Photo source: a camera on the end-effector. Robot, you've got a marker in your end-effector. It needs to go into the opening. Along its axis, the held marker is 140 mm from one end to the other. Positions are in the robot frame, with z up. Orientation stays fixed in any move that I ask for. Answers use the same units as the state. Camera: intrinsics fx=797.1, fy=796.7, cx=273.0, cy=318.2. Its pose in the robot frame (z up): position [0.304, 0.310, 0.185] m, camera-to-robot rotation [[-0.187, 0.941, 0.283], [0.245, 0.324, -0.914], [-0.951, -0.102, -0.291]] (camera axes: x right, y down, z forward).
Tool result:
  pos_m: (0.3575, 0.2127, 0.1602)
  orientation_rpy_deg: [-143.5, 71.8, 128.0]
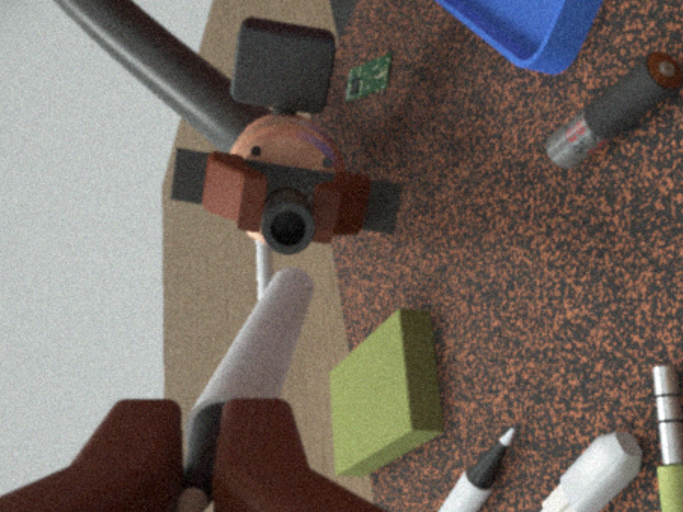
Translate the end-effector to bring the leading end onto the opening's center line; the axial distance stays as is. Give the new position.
(0.3529, 0.2125, 0.1611)
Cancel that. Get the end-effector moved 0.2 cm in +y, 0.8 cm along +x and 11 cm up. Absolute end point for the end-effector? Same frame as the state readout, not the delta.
(0.3655, 0.2147, 0.2702)
